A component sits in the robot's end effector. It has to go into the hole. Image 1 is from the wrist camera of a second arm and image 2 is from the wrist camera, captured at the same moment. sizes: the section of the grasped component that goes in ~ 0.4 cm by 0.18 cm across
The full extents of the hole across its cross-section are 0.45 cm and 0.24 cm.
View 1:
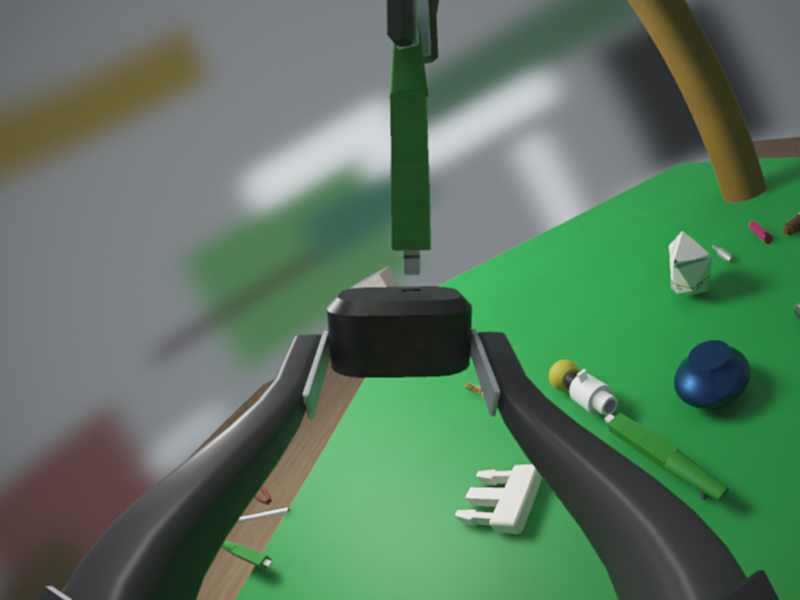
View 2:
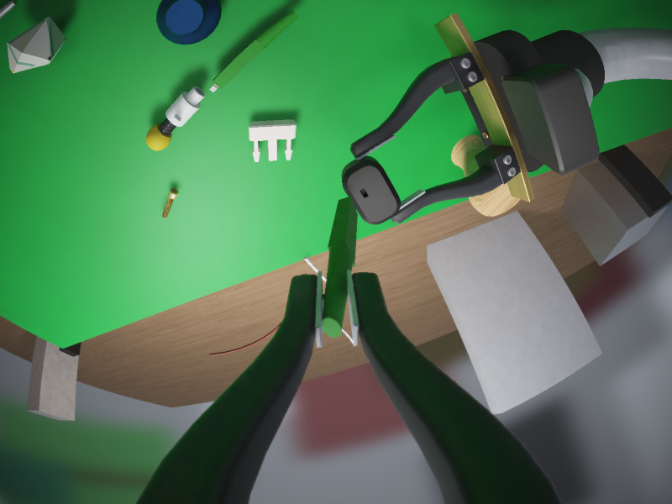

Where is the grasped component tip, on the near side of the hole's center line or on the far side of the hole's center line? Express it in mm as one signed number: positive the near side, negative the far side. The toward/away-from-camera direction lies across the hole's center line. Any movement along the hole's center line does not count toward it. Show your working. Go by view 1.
View 1: tip at x=412, y=274, hole at x=410, y=290
View 2: tip at x=348, y=202, hole at x=364, y=193
Let g be the gap along the axis, d the offset away from view 1's camera, and s the offset to the right in view 1
s ≈ 0.3 mm
In view 1 it looks 4.0 mm out along the axis: 0.98 g + 0.18 d = 4.0
In view 2 it looks -8.1 mm across the axis (right is positive): -0.99 d - 0.16 s = -8.1
Solving: g = 2.6 mm, d = 8.1 mm
=> -8.1

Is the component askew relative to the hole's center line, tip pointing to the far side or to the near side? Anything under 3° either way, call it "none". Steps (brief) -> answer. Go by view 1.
Tip at x=412, y=274
50 mm back along its center line: x=408, y=93
If it were straight, that would be at x=409, y=85
The difference has a component of 7.1 px to the far side
At about 1.32 px/mm, that's 7.1 / 1.32 = 5.4 mm
Its rear end leans asin(5.4 / 50) = 6° that way, so its tip points to the near side
=> Near side
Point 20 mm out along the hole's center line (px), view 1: x=410, y=204
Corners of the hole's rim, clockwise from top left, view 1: x=401, y=289, x=420, y=289, x=420, y=291, x=401, y=291
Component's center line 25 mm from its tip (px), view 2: x=345, y=224
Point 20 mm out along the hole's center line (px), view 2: x=368, y=206
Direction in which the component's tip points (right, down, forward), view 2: [0.09, -0.51, 0.86]
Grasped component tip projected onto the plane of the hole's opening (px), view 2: x=348, y=200
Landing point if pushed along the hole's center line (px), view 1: x=412, y=284

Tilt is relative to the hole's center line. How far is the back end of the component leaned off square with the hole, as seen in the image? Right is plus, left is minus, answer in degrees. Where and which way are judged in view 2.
-6°

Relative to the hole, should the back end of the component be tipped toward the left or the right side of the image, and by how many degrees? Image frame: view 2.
Toward the right side, 6 degrees
